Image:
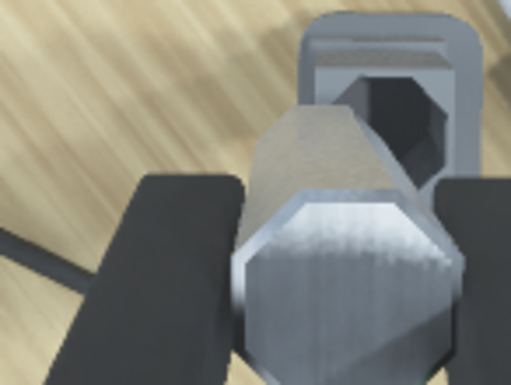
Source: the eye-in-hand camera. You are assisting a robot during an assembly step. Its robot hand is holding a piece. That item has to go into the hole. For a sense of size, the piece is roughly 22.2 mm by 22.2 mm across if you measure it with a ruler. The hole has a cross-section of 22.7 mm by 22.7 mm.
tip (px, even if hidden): (319, 167)
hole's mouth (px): (384, 138)
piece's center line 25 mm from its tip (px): (324, 189)
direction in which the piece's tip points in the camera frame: [-0.06, -0.04, 1.00]
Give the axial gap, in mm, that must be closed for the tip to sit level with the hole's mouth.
Can't tell exactly when looking along the axis: probably 0 to 14 mm. A look from the side would settle it.
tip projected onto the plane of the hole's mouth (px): (320, 159)
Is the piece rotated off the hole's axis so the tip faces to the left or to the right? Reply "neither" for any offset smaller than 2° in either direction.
left
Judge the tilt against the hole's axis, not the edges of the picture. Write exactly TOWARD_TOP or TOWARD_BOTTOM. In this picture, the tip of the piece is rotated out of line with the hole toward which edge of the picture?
TOWARD_BOTTOM
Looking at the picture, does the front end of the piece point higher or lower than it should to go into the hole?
lower
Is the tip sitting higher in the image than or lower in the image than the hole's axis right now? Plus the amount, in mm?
3.9 mm lower
